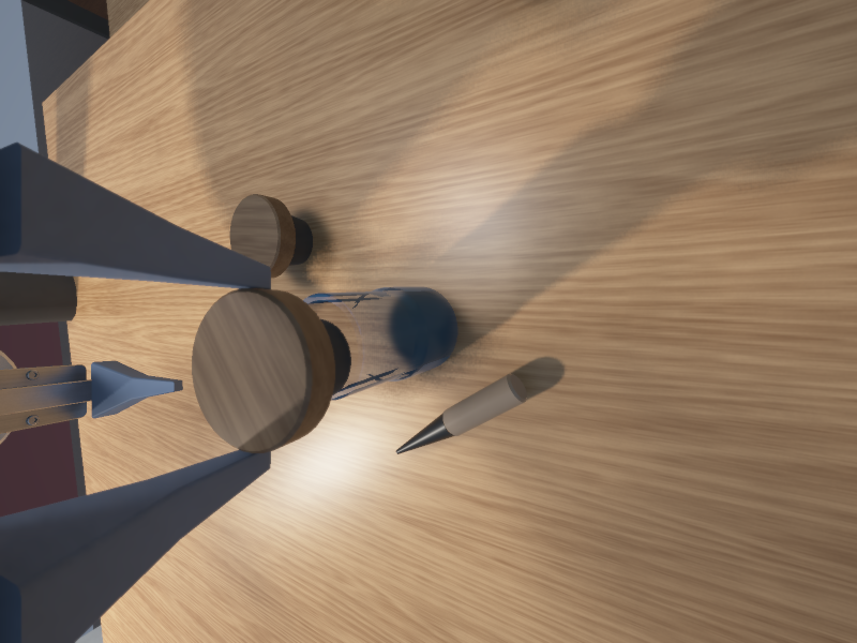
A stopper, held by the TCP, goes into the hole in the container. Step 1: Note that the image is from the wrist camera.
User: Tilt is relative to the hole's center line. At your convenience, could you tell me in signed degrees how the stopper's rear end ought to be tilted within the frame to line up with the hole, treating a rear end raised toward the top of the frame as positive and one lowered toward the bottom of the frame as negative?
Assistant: -2°

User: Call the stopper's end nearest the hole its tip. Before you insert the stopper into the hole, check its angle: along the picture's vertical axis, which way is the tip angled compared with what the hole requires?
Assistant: Down

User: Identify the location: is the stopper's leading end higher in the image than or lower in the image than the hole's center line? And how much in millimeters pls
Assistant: 3.4 mm lower

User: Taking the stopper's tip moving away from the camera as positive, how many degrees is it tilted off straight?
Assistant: 9°

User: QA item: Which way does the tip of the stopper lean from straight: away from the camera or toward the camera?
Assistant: The tip leans 9° away from the camera.

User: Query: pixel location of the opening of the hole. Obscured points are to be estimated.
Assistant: (322, 347)

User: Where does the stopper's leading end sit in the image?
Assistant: (318, 358)

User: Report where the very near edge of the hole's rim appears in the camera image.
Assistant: (356, 339)

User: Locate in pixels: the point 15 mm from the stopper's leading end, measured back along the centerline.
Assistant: (284, 364)

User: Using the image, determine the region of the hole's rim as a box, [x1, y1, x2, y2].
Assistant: [291, 300, 358, 393]

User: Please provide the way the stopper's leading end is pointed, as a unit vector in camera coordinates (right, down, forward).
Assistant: [0.40, -0.02, 0.92]

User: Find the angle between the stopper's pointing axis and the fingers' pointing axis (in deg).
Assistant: 1

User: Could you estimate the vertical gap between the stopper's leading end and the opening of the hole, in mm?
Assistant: 2.2

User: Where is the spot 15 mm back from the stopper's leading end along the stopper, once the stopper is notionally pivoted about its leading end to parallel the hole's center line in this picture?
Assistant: (280, 367)

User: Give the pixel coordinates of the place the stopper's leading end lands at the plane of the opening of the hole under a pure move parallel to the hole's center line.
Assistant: (323, 357)

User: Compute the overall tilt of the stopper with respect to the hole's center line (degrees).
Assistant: 9
